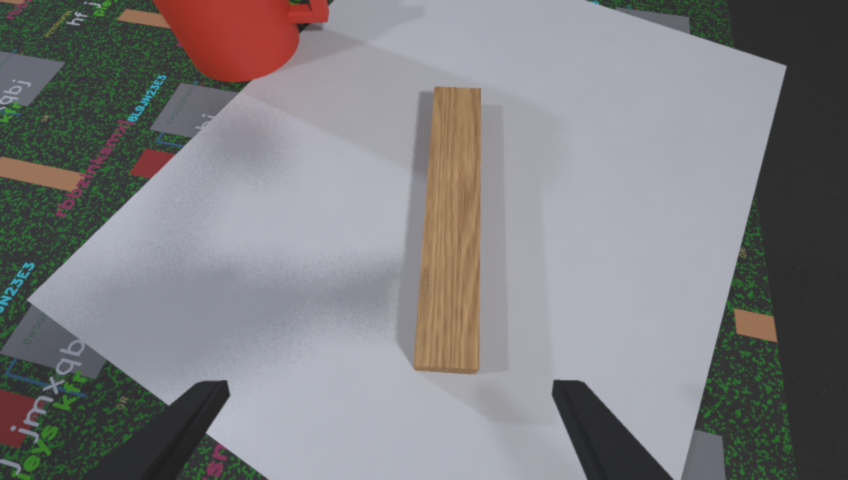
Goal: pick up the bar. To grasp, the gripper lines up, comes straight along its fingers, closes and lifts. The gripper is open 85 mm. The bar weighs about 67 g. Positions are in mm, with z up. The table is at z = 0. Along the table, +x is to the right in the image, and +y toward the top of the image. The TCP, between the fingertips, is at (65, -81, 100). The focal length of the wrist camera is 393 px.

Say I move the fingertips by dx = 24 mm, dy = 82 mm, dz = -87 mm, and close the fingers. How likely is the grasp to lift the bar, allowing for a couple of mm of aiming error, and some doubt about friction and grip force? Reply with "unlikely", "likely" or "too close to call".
likely

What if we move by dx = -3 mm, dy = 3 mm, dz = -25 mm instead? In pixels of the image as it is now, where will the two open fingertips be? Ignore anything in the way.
(256, 382) and (518, 382)

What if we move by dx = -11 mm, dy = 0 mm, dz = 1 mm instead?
(183, 386) and (509, 386)
